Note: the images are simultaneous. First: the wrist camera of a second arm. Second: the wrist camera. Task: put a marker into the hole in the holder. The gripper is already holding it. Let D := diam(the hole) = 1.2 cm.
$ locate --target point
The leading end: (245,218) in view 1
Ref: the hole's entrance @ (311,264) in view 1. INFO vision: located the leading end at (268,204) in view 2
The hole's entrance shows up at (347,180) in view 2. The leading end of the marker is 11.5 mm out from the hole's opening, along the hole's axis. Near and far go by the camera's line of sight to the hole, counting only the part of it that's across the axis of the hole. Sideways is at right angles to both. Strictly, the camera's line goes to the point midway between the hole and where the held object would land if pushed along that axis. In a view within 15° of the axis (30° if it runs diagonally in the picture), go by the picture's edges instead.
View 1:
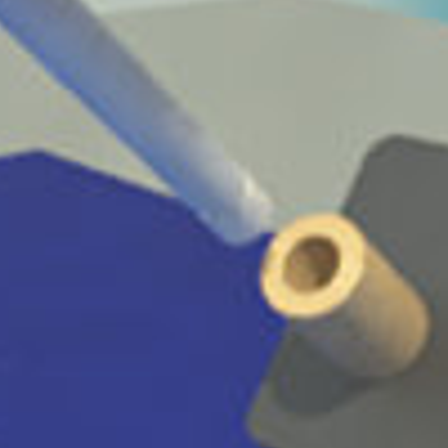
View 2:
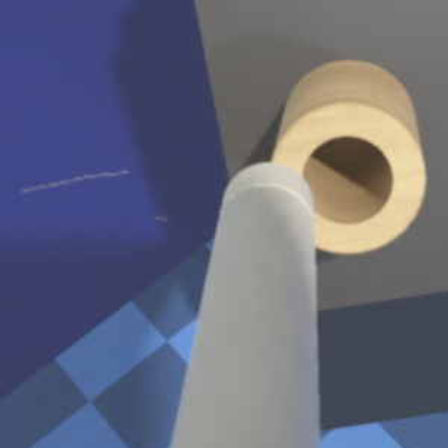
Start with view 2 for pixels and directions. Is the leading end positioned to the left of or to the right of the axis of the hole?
left
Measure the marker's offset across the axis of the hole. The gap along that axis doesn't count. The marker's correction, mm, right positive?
9.5 mm
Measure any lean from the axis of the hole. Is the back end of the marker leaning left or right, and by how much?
Right, 2°
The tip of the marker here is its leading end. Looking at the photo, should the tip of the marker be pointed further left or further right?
It should be pointed further right.
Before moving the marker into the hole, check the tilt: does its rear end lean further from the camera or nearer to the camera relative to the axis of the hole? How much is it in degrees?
0 deg
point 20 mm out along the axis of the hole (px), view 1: (263,216)
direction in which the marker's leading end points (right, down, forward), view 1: [0.42, 0.40, 0.81]
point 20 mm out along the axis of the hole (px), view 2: (346,225)
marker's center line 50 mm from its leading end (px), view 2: (253,365)
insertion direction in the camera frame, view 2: [0.00, -0.24, 0.97]
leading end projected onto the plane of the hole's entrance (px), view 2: (274,179)
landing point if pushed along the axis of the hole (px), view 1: (272,245)
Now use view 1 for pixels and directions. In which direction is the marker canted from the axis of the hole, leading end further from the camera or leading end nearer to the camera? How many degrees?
further, 2 deg
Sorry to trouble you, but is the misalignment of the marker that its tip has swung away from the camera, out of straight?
Yes
